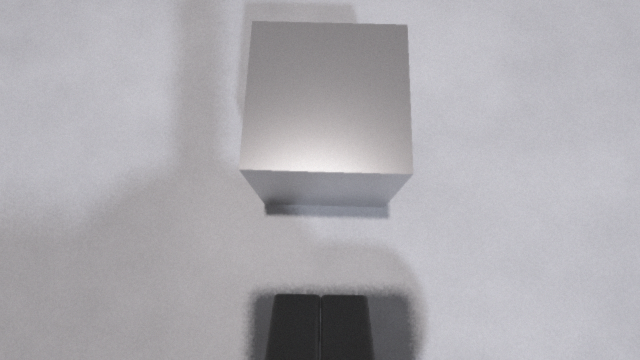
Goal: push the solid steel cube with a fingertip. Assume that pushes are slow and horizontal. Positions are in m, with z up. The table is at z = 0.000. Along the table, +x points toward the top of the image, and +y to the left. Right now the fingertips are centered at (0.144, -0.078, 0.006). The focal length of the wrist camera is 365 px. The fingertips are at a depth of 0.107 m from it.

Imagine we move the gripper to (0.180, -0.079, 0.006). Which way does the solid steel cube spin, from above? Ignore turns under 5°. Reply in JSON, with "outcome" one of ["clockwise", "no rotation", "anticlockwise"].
{"outcome": "no rotation"}
